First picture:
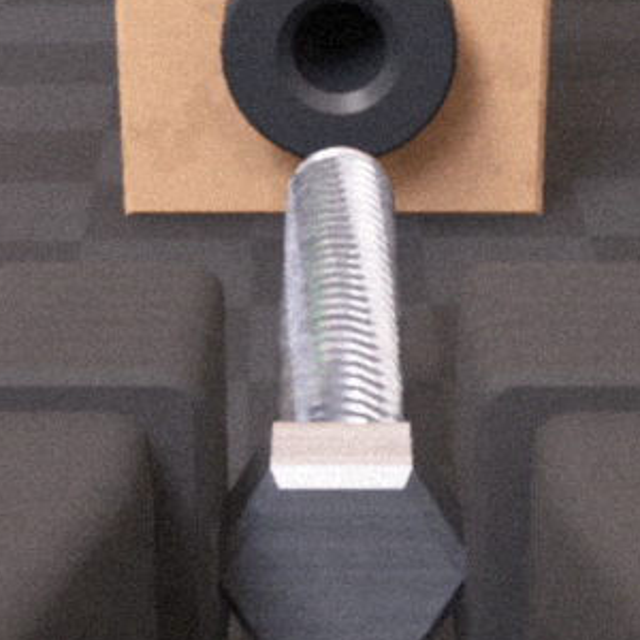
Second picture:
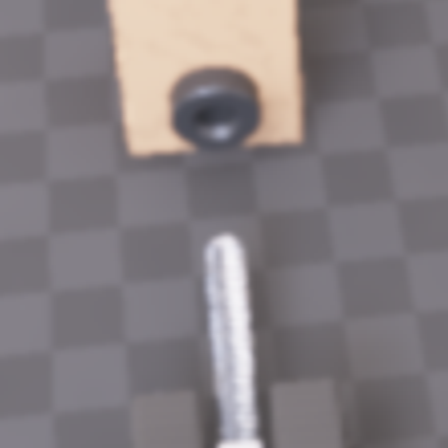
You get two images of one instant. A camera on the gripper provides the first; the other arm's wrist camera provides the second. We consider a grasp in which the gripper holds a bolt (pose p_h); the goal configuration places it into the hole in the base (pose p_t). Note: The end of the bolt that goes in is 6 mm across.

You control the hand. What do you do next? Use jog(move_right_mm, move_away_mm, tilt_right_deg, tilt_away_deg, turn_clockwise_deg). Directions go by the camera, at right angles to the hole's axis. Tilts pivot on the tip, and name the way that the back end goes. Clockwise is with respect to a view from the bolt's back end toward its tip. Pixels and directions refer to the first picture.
jog(-0.1, 0.0, 0, 0, 0)
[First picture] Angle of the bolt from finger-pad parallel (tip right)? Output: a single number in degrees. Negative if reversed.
0
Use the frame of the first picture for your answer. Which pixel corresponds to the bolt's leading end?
(340, 196)
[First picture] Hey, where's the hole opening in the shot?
(339, 52)
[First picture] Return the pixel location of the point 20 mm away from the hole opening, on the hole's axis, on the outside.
(339, 155)
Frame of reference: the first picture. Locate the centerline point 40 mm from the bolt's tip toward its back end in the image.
(341, 547)
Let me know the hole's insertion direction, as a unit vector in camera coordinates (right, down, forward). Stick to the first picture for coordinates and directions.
[0.00, -0.46, 0.89]
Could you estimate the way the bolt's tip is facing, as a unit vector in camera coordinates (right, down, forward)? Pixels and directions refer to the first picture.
[0.00, -0.46, 0.89]
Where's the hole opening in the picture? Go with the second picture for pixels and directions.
(216, 121)
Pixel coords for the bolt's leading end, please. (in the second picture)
(225, 249)
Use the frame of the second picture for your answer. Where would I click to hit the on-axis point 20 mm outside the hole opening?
(222, 216)
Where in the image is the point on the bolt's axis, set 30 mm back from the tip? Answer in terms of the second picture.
(237, 412)
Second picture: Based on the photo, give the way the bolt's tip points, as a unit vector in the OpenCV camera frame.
[-0.12, -0.73, 0.68]
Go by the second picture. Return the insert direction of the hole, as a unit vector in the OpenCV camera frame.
[-0.12, -0.73, 0.68]
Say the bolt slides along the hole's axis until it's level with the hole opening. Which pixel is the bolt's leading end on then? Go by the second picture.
(216, 121)
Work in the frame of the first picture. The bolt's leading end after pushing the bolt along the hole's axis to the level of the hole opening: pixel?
(340, 53)
